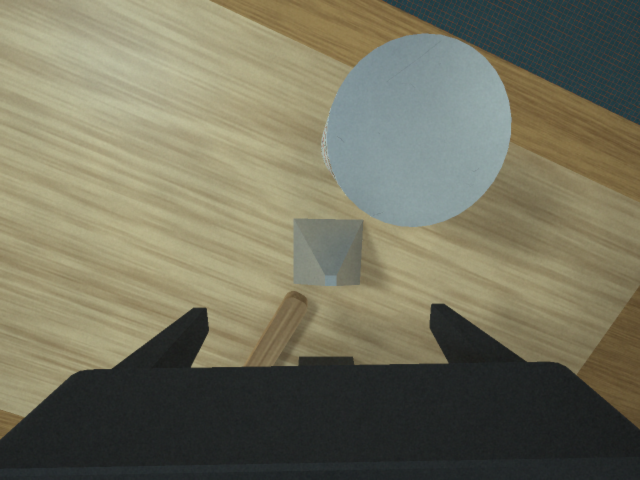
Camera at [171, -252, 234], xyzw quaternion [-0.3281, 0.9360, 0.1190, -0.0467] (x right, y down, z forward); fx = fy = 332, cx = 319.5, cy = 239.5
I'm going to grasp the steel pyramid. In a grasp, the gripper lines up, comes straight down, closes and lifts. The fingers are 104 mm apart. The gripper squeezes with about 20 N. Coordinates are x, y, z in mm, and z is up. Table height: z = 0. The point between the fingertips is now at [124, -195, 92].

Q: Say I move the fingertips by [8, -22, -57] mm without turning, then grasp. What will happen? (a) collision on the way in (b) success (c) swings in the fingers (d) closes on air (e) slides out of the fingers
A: d
